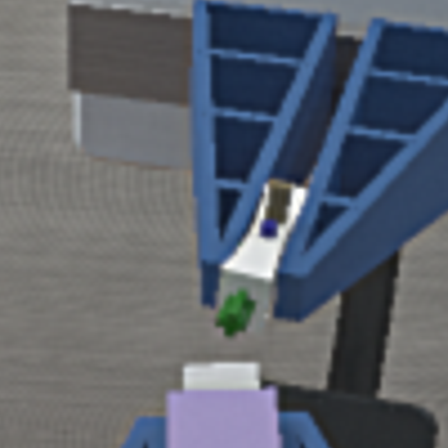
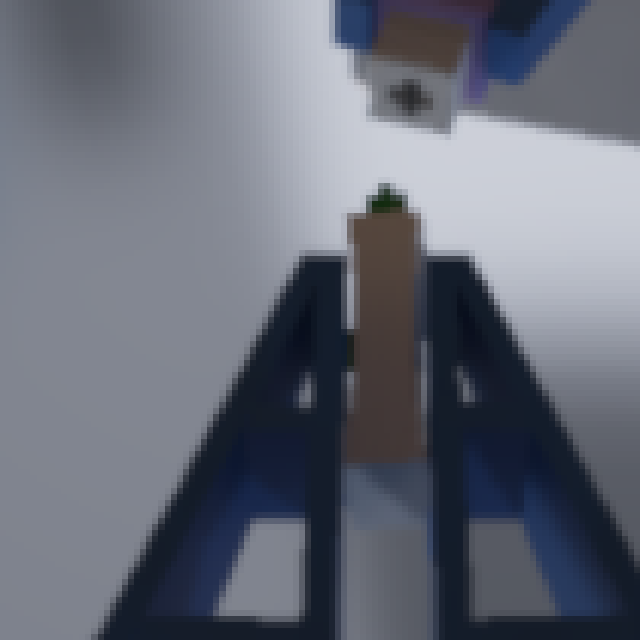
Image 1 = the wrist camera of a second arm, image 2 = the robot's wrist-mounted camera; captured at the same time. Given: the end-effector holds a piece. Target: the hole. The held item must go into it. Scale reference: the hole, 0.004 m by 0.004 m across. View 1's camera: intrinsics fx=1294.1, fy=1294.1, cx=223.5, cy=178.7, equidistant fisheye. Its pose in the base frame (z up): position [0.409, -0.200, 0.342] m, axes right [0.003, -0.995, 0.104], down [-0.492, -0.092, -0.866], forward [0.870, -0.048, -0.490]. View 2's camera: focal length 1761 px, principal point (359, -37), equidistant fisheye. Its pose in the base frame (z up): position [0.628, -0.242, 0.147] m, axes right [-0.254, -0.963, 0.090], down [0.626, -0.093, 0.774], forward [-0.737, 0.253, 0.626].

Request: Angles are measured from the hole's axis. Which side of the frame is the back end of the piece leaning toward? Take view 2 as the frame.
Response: Right
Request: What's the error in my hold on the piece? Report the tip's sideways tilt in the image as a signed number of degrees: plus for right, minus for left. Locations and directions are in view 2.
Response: -15°
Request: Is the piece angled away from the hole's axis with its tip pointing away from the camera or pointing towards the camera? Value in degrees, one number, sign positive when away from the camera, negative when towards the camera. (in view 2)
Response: 5
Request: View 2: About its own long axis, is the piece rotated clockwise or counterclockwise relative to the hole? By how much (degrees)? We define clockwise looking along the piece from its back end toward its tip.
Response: Can't tell exactly from this view: probably between 24° clockwise and 16° counterclockwise. I'd look again from closer, or from another side.
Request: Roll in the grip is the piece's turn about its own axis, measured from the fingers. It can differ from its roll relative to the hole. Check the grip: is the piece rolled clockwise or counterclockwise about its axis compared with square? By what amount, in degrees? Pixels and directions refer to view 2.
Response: Hard to tell from this view: probably between 24° clockwise and 15° counterclockwise. A closer look or another angle would help.
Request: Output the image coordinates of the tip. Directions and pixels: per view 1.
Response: (230, 325)
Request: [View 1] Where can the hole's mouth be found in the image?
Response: (221, 391)
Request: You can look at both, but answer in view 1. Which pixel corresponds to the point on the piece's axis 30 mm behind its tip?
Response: (283, 214)
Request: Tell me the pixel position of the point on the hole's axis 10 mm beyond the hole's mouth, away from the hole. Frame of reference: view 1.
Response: (220, 341)
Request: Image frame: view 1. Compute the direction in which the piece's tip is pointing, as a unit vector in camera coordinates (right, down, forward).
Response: [-0.25, 0.41, -0.88]
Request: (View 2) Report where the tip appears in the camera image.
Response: (387, 197)
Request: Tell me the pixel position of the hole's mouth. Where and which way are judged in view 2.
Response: (409, 97)
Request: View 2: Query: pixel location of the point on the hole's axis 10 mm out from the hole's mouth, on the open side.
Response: (380, 172)
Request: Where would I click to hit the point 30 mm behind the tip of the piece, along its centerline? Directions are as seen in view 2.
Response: (388, 483)
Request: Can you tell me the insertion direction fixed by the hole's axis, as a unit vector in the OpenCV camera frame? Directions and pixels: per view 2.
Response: [0.27, -0.57, 0.77]
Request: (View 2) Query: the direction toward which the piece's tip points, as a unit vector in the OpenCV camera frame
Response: [0.01, -0.59, 0.81]
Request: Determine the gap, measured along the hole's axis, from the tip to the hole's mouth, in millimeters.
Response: 11.6 mm
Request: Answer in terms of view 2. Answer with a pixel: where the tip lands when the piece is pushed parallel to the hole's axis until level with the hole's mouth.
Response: (421, 110)
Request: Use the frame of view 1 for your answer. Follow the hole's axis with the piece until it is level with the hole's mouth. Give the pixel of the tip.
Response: (232, 382)
